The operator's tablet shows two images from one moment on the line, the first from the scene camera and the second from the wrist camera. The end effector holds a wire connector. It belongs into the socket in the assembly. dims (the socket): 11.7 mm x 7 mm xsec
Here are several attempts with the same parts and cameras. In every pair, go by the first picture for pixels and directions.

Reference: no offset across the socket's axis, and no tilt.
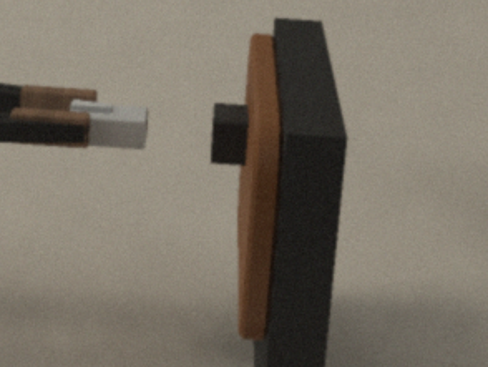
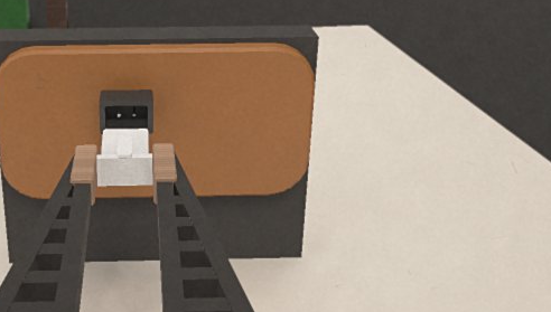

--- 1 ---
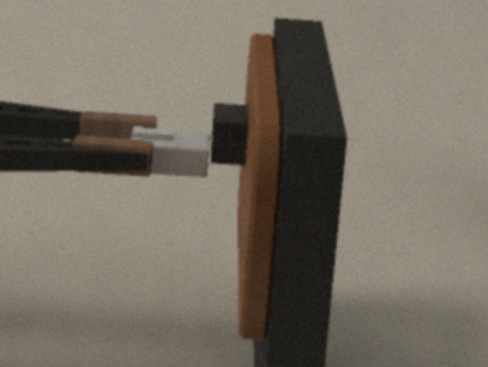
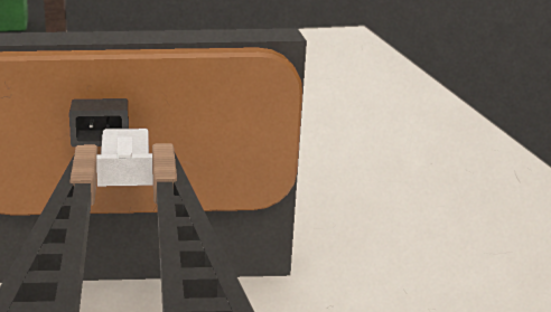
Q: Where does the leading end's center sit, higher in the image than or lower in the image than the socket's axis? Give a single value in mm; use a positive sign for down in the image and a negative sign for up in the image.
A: 5.1
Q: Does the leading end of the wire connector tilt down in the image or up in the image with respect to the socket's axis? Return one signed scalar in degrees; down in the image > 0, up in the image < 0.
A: 0
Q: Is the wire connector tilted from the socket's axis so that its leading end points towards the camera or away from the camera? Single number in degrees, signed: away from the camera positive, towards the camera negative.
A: 0
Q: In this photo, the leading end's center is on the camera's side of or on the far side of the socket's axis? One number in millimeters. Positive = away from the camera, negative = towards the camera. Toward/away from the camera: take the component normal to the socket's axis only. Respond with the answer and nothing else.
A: -5.4
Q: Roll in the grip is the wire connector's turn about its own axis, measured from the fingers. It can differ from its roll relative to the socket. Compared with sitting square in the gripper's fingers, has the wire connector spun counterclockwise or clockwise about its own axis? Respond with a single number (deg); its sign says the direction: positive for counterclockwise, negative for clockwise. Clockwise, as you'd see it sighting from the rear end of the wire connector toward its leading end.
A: 0
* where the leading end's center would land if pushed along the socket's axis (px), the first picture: [210, 155]

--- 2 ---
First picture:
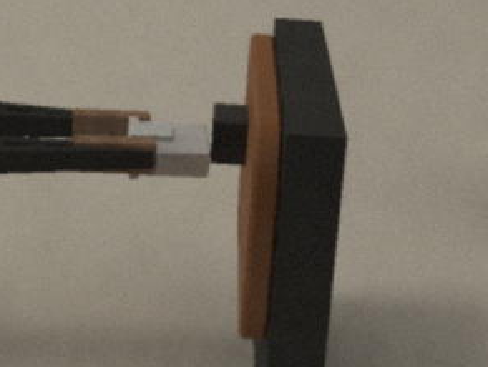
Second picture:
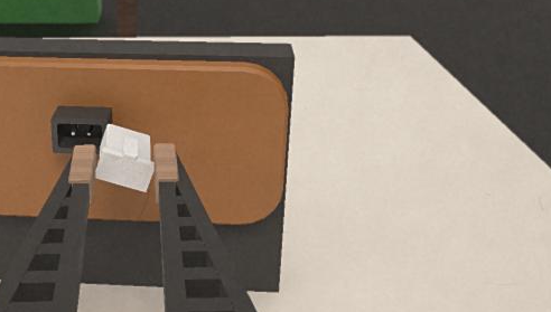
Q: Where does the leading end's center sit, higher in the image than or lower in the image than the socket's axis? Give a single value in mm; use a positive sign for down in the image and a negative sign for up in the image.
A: 4.0
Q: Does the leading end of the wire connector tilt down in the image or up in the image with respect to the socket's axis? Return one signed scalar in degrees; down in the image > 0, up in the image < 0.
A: -2
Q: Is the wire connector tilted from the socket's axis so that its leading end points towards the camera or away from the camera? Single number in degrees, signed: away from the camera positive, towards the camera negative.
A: 6
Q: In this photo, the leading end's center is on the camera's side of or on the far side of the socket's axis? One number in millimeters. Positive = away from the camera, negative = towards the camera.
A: -11.2
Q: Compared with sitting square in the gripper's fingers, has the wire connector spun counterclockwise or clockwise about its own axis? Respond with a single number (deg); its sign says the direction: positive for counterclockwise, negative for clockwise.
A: -19
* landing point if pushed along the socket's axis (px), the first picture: [211, 150]

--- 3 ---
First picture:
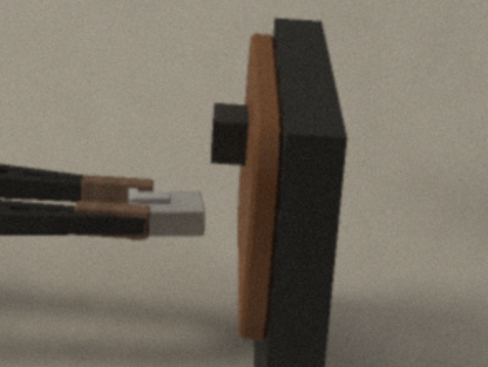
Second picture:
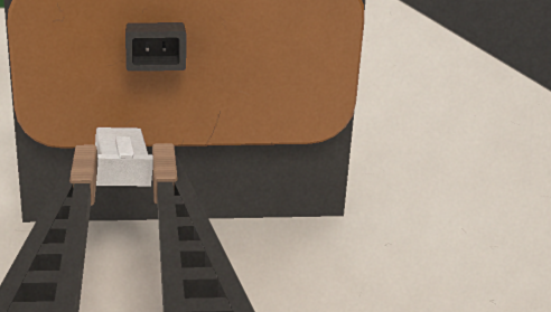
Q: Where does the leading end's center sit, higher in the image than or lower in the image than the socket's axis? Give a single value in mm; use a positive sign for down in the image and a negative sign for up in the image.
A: 18.6
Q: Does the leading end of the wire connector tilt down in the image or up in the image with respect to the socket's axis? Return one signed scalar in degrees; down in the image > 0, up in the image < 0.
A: -4
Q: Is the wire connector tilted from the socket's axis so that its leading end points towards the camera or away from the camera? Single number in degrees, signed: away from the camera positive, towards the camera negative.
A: 6
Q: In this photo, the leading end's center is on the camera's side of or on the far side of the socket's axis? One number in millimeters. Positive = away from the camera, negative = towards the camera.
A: 16.8
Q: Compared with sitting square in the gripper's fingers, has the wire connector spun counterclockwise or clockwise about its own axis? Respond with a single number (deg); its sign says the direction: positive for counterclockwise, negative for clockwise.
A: -6
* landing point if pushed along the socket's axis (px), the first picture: [206, 213]
